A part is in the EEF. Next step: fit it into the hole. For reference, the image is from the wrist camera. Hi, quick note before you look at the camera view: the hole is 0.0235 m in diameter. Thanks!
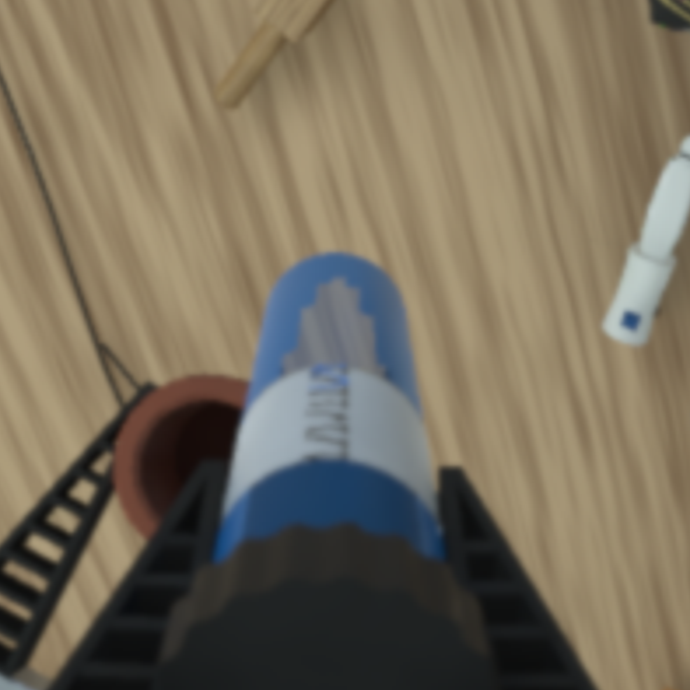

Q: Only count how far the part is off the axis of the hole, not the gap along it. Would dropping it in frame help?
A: Yes

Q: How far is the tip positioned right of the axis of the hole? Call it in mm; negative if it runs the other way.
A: 21

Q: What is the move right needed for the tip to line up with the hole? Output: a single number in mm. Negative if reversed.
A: -21

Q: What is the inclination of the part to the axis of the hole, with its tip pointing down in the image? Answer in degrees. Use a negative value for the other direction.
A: -19.9
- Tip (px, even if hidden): (335, 319)
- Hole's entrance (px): (207, 469)
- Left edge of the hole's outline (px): (138, 469)
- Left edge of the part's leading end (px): (272, 319)
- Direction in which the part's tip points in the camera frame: [0.02, -0.34, 0.94]

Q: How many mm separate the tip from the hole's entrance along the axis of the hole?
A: Hard to tell when looking along the axis: roughly 8 to 31 mm. A side view would help.
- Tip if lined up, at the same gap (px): (201, 473)
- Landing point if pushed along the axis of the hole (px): (335, 323)
